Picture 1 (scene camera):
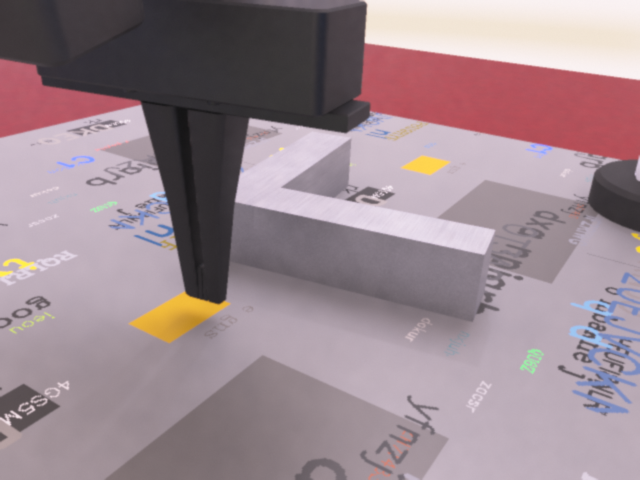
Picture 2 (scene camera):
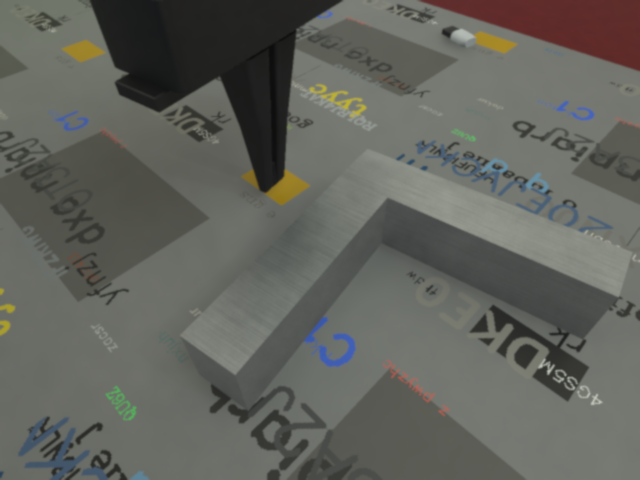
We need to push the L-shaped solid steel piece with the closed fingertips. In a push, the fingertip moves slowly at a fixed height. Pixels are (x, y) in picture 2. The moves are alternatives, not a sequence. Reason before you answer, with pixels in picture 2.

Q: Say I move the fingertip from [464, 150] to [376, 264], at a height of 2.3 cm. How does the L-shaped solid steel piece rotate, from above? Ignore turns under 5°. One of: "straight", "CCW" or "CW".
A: Center of mass: [392, 255]
Looking along the push, its line passes 0.1 cm right of the center of mass.
That leaves almost no lever to turn it.
Answer: straight

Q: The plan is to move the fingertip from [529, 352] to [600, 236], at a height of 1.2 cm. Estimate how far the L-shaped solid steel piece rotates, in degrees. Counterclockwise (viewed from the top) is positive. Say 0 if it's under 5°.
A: Center of mass: [392, 255]
Looking along the push, its line passes 6.9 cm right of the center of mass.
Pushing on the right turns it counterclockwise.
Answer: 31

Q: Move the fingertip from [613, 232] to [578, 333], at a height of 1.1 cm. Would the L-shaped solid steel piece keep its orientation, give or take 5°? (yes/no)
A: Center of mass: [392, 255]
Looking along the push, its line passes 8.2 cm left of the center of mass.
Pushing on the left turns it clockwise.
Answer: no

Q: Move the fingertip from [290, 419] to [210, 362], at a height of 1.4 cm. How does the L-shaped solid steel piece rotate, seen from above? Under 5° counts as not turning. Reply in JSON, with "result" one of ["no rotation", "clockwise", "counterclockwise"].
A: Center of mass: [392, 255]
Looking along the push, its line passes 8.6 cm left of the center of mass.
Pushing on the left turns it clockwise.
Answer: {"result": "clockwise"}

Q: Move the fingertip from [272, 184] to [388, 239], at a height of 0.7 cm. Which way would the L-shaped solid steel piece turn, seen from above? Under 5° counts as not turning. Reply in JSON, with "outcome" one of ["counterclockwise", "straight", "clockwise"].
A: Center of mass: [392, 255]
Looking along the push, its line passes 1.6 cm left of the center of mass.
Pushing on the left turns it clockwise.
Answer: {"outcome": "clockwise"}
